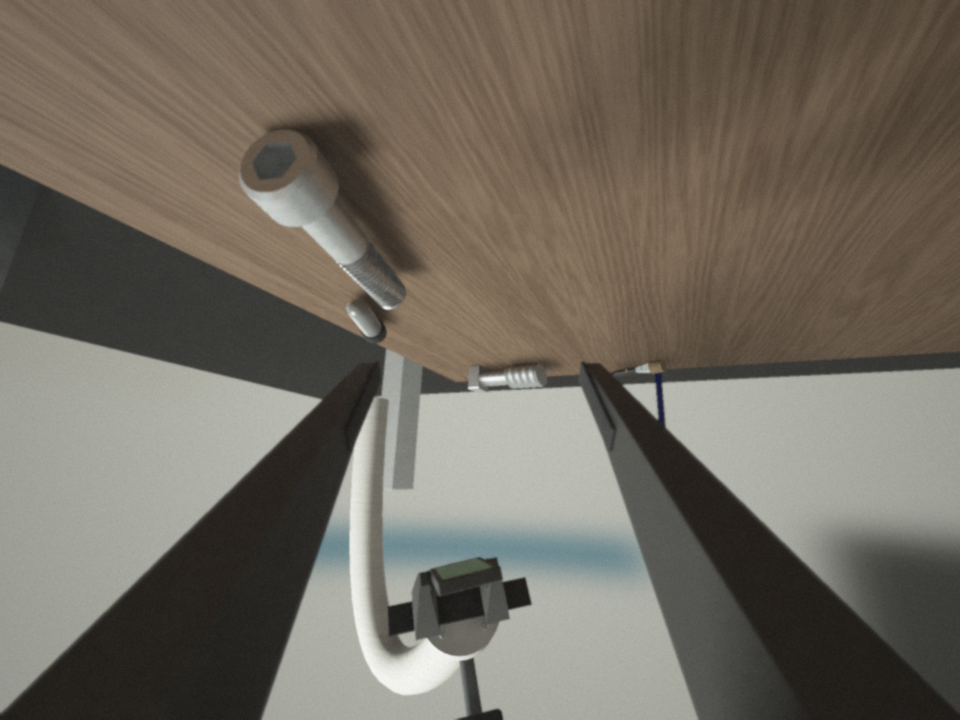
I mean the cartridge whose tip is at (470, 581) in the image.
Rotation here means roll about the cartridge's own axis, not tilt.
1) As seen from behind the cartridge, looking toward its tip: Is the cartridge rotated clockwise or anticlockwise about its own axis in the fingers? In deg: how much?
clockwise, 2°
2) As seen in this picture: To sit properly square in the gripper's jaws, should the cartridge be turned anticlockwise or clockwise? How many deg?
clockwise, 2°
